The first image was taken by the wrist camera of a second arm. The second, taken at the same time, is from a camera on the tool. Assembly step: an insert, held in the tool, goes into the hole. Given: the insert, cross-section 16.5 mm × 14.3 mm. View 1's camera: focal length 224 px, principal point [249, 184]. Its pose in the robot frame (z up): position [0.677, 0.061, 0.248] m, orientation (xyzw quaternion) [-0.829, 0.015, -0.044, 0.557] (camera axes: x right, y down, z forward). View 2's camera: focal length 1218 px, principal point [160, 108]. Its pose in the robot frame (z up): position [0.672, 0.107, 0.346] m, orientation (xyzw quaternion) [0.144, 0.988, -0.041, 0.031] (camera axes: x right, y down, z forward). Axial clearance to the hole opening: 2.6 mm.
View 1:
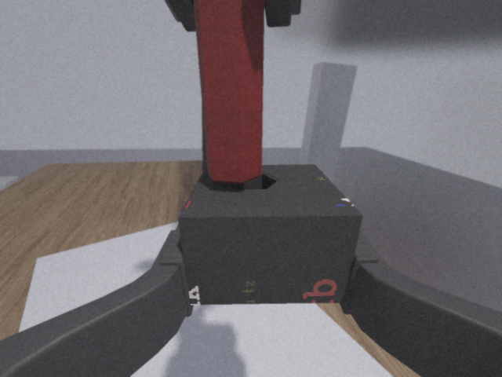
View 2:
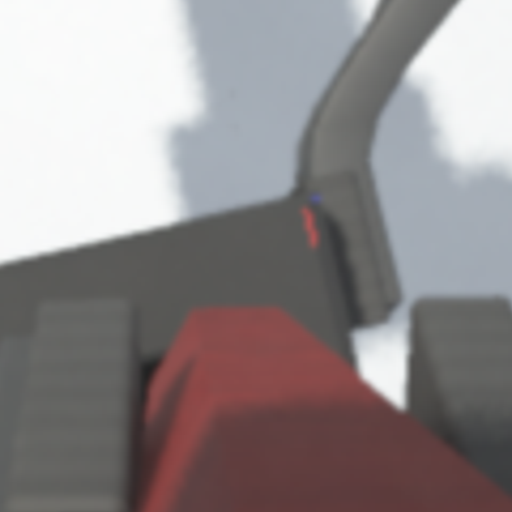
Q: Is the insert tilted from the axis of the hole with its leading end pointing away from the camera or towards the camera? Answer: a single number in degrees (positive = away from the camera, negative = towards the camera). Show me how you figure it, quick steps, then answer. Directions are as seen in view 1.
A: If it were straight, the insert would be seen about 70° from end-on
It's seen about 70° from end-on
Its back end leans 70 - 70 = 0°
Final answer: 0

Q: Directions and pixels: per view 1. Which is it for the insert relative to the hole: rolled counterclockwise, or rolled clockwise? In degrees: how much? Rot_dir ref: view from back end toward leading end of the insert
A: 12° clockwise

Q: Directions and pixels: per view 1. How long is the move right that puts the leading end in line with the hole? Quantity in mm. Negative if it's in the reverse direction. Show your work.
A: Leading end at [234, 175], hole at [250, 179]
Gap along the axis ≈ 2.6 mm
Pushed straight in, it lands at [234, 183]
Its miss has a component of 15.8 px left
Scale that way ≈ 3.26 px/mm
Offset = 15.8 / 3.26 = 4.8 mm
Final answer: 4.8

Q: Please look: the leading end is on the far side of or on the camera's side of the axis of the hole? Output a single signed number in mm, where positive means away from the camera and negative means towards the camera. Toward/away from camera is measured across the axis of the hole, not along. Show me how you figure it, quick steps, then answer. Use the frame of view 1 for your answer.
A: Leading end at [234, 175], hole at [250, 179]
Gap along the axis ≈ 2.6 mm
Pushed straight in, it lands at [234, 183]
Its miss has a component of 4.5 px towards the camera
Scale that way ≈ 1.2 px/mm
Offset = 4.5 / 1.2 = 3.8 mm
Final answer: -3.8
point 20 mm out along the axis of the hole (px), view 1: [249, 112]
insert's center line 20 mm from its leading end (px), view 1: [231, 103]
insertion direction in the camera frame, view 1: [0.01, 0.92, 0.38]
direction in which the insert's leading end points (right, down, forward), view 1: [0.01, 0.92, 0.38]
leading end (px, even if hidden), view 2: [236, 381]
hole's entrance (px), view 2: [197, 428]
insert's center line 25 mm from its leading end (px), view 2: [252, 423]
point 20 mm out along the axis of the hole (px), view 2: [201, 468]
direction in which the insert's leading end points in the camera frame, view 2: [0.01, 0.09, 1.00]
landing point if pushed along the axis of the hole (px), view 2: [235, 378]
